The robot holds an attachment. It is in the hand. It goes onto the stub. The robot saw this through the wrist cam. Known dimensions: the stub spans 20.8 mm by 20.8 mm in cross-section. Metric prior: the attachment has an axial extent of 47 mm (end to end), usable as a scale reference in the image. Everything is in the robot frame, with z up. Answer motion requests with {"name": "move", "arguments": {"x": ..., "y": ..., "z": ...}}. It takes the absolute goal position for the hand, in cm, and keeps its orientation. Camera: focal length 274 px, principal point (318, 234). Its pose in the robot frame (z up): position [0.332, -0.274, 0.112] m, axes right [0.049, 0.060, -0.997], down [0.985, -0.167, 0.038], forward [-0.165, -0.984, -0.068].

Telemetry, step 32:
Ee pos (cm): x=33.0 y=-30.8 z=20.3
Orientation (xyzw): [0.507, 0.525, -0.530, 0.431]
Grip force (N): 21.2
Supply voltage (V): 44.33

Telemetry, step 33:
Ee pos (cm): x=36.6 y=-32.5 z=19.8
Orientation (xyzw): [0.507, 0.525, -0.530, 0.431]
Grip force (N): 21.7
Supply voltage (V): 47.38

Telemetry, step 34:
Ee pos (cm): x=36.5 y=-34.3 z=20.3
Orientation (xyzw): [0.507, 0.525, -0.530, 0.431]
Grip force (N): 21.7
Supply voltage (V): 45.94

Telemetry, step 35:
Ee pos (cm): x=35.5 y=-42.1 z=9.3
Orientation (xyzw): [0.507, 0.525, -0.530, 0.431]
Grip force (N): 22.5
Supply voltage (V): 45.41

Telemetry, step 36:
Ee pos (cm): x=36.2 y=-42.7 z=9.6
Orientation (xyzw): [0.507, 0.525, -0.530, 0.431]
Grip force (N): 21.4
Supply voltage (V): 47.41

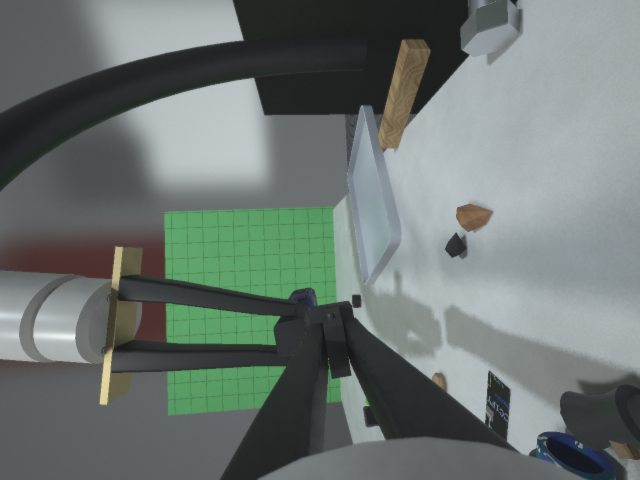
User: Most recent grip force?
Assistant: 21.4 N
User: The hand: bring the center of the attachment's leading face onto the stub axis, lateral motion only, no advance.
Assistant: {"name": "move", "arguments": {"x": 37.0, "y": -42.9, "z": 12.1}}
